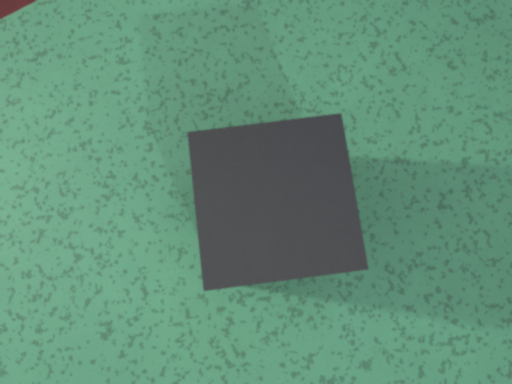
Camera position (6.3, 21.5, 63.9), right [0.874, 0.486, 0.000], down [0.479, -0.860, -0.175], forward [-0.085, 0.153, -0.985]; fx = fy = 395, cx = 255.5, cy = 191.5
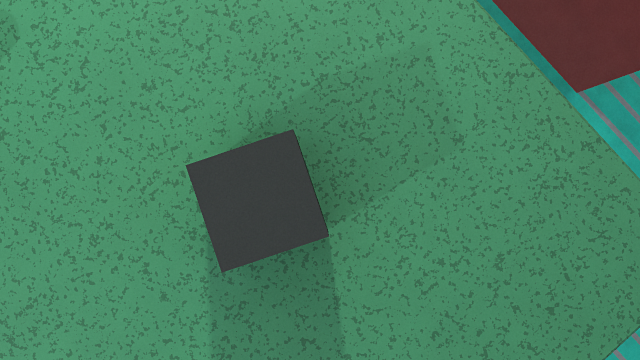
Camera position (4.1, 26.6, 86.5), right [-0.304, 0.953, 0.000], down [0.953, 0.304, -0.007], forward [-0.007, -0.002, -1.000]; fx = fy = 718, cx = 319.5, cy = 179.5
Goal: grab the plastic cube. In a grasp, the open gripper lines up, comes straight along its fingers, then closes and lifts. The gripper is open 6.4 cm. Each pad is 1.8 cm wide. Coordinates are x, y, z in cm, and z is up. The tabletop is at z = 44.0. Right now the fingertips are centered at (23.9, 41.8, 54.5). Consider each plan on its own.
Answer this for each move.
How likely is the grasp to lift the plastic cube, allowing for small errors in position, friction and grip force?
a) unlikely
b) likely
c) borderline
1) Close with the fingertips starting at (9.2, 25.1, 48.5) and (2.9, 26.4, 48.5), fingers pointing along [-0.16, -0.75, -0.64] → a
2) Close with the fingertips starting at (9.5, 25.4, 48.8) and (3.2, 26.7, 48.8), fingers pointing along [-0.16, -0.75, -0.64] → a
